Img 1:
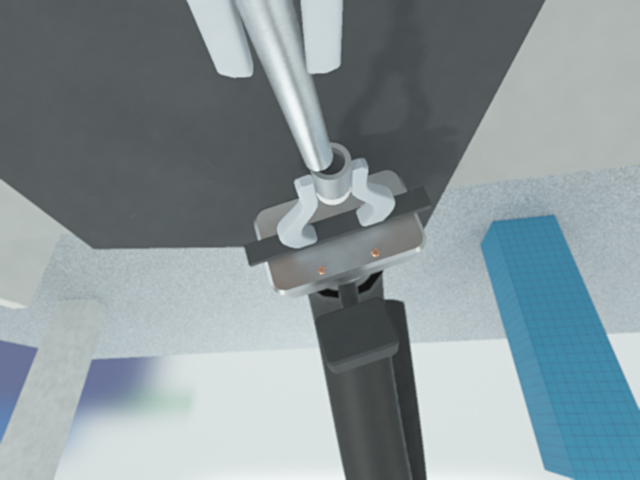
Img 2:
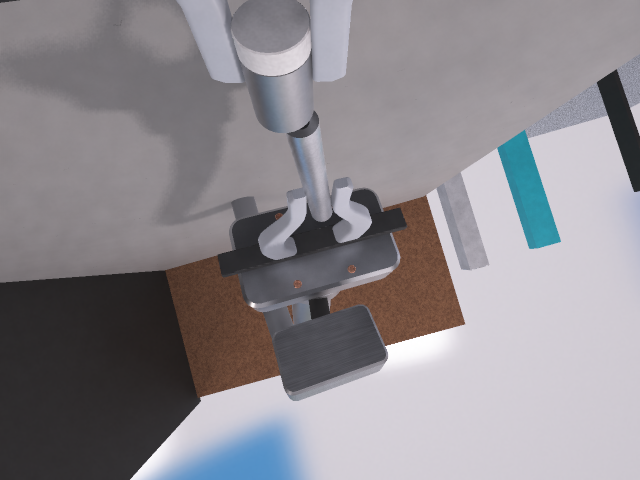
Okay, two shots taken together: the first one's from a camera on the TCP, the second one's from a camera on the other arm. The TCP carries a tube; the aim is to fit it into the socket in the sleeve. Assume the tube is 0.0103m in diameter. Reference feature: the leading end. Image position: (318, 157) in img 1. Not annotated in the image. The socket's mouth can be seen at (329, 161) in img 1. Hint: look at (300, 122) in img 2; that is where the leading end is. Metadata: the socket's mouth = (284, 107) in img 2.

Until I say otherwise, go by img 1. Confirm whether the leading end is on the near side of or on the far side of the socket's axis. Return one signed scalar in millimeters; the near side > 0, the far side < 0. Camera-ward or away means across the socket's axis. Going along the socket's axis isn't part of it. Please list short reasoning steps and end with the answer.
Img 1: leading end at (318, 157), socket at (329, 161)
Img 2: leading end at (300, 122), socket at (284, 107)
Let g be the gap along the axis, d the offset away from img 1's camera, and s the offset to the right in img 1
s ≈ -3.9 mm
In img 1 it looks 1.7 mm out along the axis: 0.49 g + 0.87 d + 0.03 s = 1.7
In img 2 it looks 4.2 mm out along the axis: 0.64 g - 0.76 d + 0.02 s = 4.2
Solving: g = 5.5 mm, d = -1.0 mm
Final answer: 1.0

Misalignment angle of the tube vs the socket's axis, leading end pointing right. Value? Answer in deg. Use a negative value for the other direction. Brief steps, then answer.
Leading end at (318, 157)
50 mm back along its center line: (277, 39)
If it were straight, that would be at (297, 34)
The difference has a component of 19.9 px left
At about 4.74 px/mm, that's 19.9 / 4.74 = 4.2 mm
Its tail end leans asin(4.2 / 50) = 5° that way, so its leading end points right
Final answer: 5
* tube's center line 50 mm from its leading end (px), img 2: (318, 196)
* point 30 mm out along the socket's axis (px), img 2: (293, 166)
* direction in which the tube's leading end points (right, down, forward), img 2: [-0.09, -0.28, -0.96]
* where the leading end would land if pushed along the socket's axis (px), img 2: (299, 108)
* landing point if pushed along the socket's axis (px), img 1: (319, 165)
